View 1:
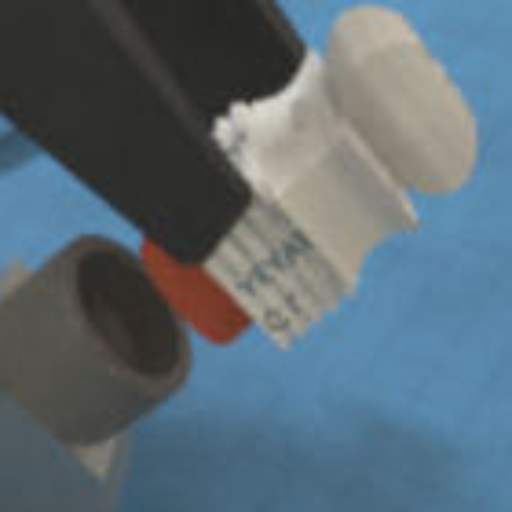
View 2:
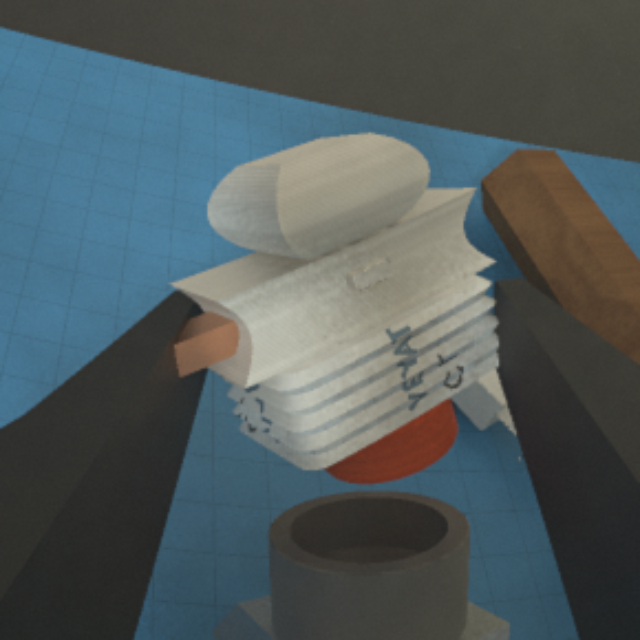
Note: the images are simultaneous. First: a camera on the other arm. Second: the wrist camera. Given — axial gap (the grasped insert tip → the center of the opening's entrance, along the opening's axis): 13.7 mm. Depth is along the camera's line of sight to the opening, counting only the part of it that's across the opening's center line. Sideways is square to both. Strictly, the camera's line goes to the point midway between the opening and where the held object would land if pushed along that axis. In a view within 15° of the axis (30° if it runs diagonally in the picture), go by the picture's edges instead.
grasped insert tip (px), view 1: [182, 294]
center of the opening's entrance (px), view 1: [129, 313]
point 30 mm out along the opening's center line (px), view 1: [252, 219]
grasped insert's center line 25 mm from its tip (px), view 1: [294, 193]
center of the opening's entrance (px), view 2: [368, 527]
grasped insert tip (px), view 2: [390, 447]
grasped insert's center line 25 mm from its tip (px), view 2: [351, 319]
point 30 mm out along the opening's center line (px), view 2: [366, 364]
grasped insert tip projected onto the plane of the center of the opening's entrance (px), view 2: [390, 517]
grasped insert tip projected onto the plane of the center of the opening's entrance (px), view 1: [128, 335]

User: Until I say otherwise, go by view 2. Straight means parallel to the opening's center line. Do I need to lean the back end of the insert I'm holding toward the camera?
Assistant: No.

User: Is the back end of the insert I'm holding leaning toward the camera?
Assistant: Yes.

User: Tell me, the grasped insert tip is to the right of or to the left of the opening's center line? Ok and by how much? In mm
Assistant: right, 3.7 mm

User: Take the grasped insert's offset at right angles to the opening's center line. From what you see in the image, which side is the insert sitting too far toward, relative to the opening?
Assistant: The right

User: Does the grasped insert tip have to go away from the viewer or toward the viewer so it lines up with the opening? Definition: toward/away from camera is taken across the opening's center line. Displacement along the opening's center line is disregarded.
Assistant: toward

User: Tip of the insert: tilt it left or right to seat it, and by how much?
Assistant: Left by 14°

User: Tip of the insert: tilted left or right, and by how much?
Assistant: Right by 14°

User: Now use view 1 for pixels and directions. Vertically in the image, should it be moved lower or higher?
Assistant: Higher

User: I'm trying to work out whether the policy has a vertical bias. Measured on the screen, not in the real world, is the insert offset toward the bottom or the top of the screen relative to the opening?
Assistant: Bottom

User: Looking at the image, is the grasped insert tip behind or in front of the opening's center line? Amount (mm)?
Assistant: in front, 4.5 mm

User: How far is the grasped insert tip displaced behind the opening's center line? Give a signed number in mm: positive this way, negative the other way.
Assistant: -4.5
